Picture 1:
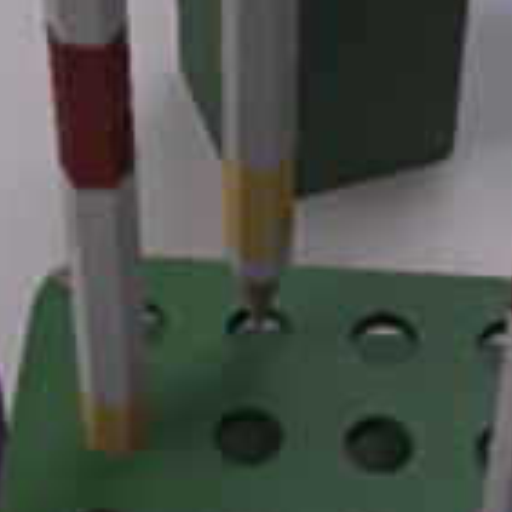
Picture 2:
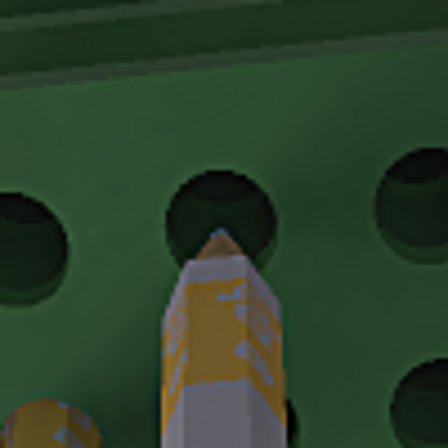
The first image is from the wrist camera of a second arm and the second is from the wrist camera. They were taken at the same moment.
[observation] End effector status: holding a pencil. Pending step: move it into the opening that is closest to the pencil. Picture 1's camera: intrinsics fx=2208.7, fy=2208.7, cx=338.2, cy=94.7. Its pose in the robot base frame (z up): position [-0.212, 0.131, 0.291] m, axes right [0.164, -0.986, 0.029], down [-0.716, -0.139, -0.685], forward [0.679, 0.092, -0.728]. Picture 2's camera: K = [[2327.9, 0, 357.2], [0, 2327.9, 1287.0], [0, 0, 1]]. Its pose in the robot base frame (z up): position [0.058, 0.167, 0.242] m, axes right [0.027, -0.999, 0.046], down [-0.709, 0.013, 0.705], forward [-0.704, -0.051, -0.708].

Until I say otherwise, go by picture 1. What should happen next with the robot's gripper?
It's lined up and straight, so push it straight in.
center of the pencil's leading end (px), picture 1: (258, 328)
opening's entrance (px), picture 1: (258, 332)
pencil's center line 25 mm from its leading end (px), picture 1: (258, 217)
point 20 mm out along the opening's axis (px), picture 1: (259, 245)
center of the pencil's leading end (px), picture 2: (221, 233)
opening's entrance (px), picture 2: (221, 229)
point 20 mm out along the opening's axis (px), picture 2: (222, 323)
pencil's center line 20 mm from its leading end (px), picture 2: (222, 328)
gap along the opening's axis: 1 mm
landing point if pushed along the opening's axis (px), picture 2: (221, 229)
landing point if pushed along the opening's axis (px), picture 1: (258, 332)
